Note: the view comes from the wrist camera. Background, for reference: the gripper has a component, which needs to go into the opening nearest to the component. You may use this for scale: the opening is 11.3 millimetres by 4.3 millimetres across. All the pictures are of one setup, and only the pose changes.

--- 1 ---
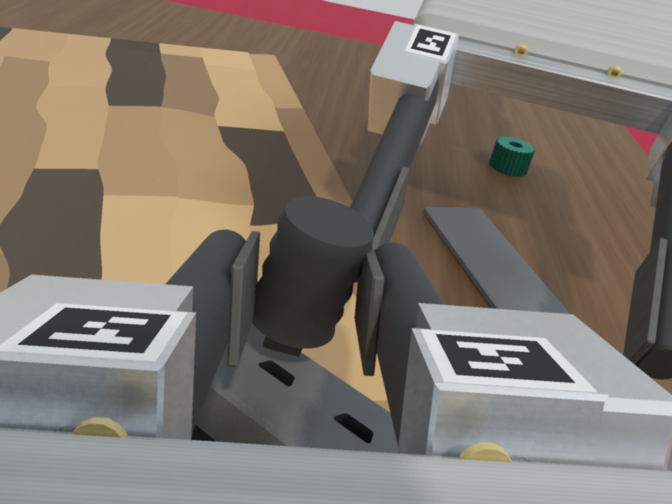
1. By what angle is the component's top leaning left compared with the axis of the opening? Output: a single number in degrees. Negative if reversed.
-8.0
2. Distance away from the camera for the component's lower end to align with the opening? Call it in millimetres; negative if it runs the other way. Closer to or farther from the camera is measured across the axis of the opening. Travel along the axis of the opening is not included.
-0.2
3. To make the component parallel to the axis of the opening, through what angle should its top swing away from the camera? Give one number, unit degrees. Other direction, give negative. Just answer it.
3.2
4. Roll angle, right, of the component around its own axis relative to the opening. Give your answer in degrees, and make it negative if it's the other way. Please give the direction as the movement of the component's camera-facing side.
35.5
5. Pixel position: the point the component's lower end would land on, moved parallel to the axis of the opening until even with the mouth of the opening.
(277, 371)
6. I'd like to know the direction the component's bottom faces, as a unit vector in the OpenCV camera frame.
[-0.31, 0.77, 0.56]

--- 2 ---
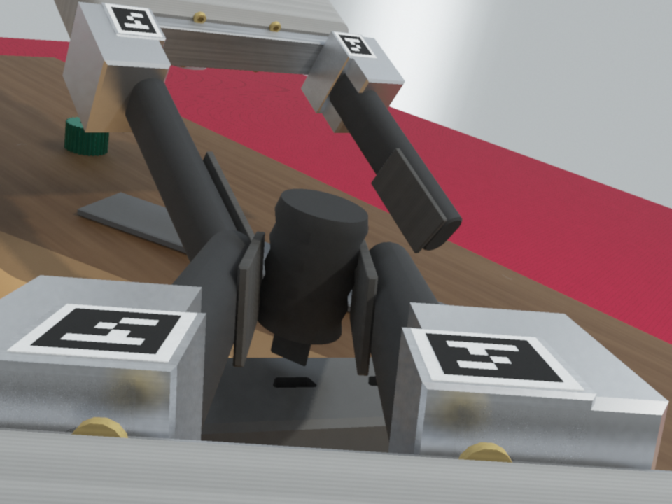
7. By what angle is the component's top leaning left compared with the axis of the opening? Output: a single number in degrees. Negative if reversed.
0.0
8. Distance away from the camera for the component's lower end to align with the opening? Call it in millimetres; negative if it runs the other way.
-4.3
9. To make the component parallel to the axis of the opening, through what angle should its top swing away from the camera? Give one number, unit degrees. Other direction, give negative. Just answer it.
0.0
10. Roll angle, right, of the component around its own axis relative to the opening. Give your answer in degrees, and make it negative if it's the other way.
-41.4
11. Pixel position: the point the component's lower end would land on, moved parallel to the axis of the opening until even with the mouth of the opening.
(286, 370)
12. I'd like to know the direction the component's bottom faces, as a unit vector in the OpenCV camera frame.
[-0.22, 0.90, 0.39]
